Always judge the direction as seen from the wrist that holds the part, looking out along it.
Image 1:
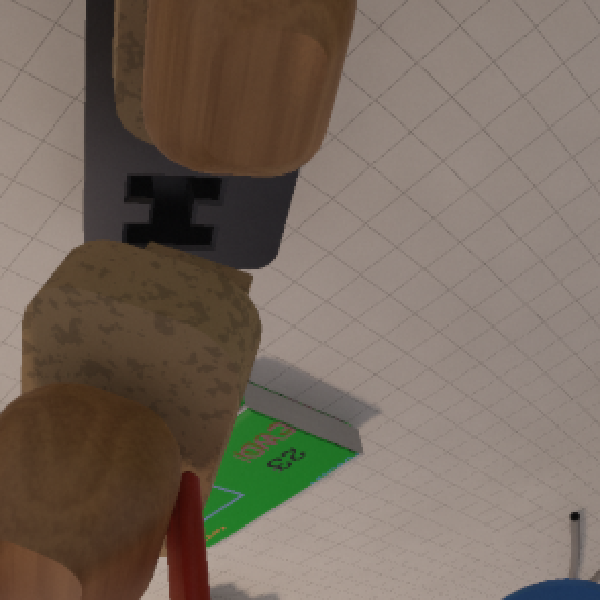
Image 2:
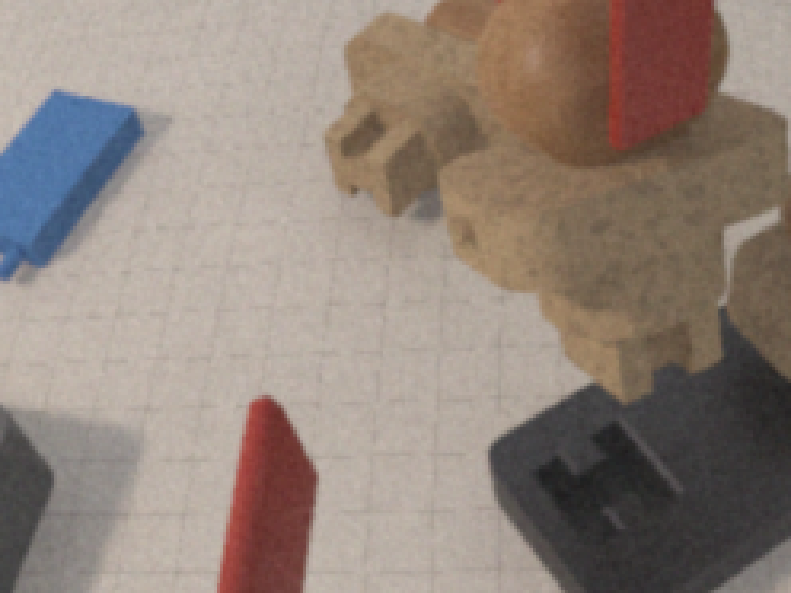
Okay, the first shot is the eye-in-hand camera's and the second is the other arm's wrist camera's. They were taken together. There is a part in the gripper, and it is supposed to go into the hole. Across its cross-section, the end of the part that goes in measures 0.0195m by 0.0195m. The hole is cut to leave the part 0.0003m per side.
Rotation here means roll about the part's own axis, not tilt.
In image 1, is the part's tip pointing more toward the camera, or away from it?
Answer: away

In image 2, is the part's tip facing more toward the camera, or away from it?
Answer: away
